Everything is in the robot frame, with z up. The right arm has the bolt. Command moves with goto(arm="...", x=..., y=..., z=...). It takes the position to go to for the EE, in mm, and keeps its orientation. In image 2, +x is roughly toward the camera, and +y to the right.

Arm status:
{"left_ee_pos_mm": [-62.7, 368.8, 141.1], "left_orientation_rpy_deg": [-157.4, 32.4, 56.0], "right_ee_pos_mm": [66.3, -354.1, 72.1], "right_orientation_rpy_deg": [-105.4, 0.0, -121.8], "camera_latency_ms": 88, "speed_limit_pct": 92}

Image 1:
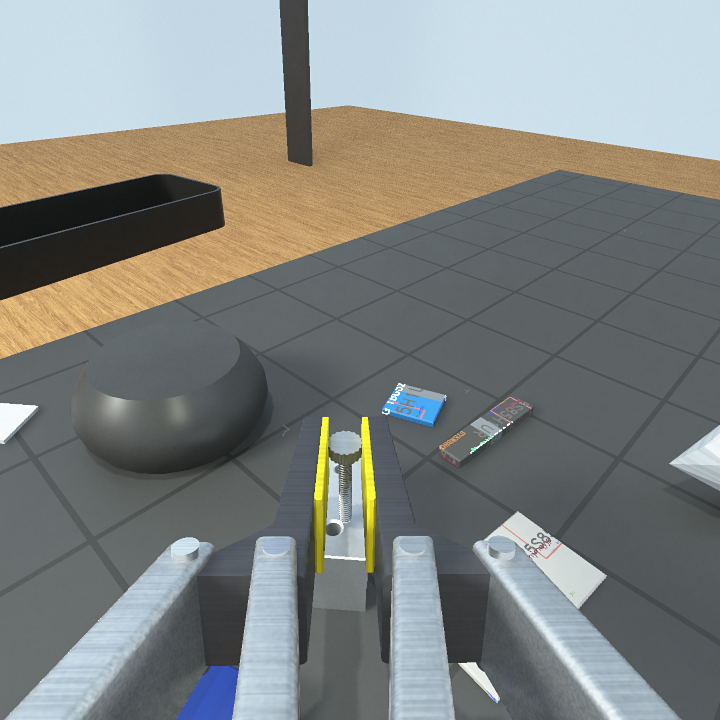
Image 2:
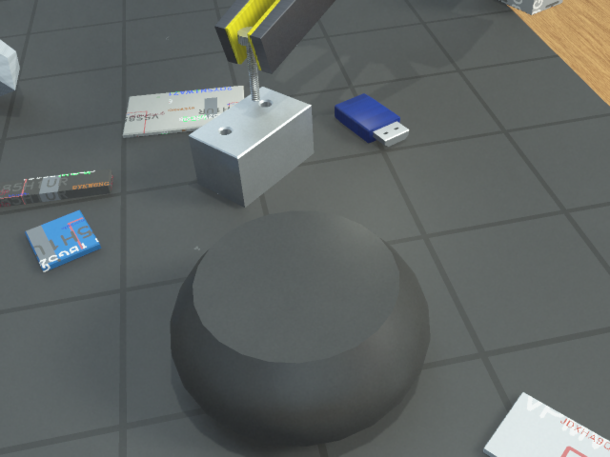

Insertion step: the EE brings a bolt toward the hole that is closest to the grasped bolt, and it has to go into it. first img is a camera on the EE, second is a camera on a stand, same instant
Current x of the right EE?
66.3

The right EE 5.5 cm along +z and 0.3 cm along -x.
goto(arm="right", x=63.3, y=-354.1, z=127.1)

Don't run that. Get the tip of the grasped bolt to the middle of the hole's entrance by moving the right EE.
goto(arm="right", x=66.5, y=-349.9, z=70.3)
